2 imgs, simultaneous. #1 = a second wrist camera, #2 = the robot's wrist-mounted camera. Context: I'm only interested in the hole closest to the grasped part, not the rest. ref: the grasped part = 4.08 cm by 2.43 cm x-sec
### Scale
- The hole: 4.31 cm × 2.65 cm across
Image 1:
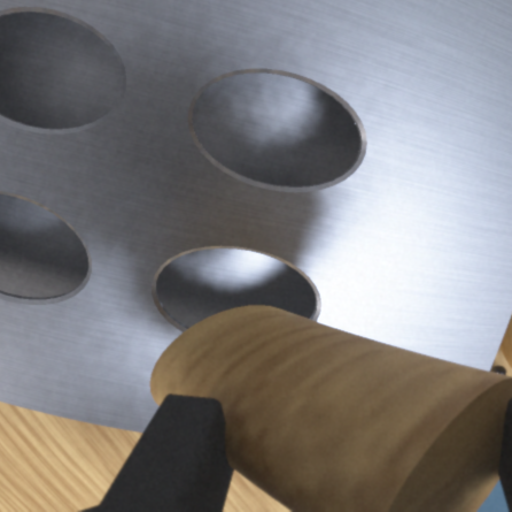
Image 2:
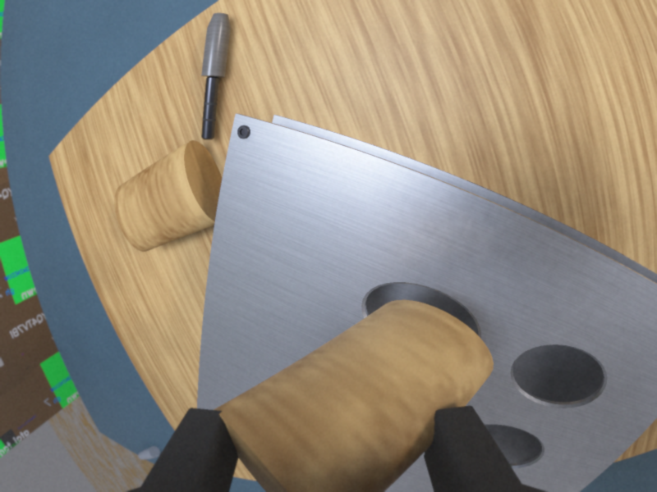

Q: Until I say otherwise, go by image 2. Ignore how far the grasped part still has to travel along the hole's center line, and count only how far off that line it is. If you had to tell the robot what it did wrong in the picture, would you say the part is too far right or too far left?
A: I'd say it's too far right.
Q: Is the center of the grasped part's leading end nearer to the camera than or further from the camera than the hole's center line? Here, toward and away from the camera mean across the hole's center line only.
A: nearer
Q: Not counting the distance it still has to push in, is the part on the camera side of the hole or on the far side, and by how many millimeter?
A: On the camera side, 6.0 mm.
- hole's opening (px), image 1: x=238, y=300
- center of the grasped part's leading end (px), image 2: x=431, y=341
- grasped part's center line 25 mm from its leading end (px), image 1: x=304, y=399
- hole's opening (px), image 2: x=421, y=323
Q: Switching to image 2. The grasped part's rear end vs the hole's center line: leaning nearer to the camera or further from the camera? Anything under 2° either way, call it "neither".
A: further
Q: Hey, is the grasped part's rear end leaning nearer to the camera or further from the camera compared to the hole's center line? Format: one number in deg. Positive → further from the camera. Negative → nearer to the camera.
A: 8
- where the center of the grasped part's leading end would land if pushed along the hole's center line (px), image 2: x=436, y=310
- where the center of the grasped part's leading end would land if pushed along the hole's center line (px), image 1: x=224, y=322
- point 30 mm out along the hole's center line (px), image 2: x=410, y=377
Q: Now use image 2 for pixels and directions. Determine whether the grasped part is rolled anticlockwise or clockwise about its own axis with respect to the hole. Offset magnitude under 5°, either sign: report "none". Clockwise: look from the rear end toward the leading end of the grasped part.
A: anticlockwise
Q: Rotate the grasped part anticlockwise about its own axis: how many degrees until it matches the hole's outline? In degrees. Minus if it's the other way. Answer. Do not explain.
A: -18
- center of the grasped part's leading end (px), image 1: x=231, y=361
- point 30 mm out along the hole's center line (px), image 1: x=254, y=361
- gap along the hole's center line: 19.2 mm
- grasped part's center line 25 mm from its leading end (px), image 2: x=375, y=389
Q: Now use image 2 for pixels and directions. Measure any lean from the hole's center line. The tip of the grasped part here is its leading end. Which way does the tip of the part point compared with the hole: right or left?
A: Right
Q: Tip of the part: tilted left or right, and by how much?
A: Right by 28°
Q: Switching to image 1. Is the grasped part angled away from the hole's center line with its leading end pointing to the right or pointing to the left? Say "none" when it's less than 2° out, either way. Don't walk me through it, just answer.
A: left
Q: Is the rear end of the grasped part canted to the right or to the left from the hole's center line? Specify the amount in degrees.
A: 29° right
